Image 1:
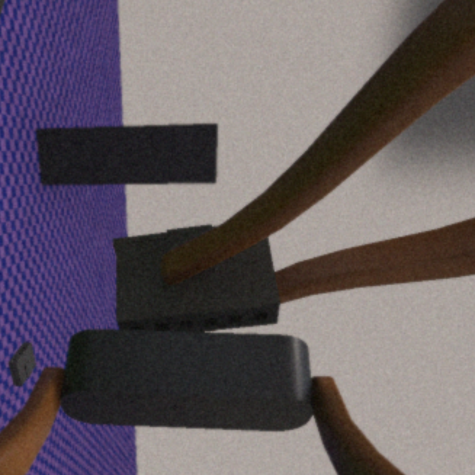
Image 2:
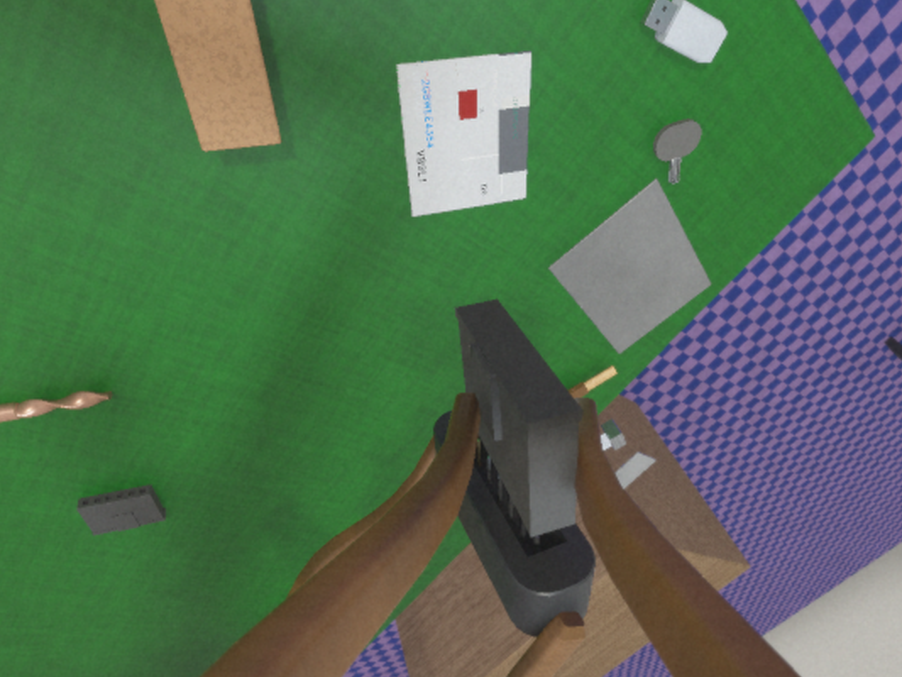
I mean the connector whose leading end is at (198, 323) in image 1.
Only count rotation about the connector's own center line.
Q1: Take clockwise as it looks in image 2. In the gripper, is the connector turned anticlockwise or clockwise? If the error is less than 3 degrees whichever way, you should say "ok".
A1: anticlockwise
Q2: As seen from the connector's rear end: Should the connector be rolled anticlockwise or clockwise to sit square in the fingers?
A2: clockwise
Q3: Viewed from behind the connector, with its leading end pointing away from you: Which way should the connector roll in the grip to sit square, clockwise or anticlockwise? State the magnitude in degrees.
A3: 22.4 degrees clockwise
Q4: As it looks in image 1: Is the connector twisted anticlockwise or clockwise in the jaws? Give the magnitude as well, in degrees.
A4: 22.4 degrees clockwise
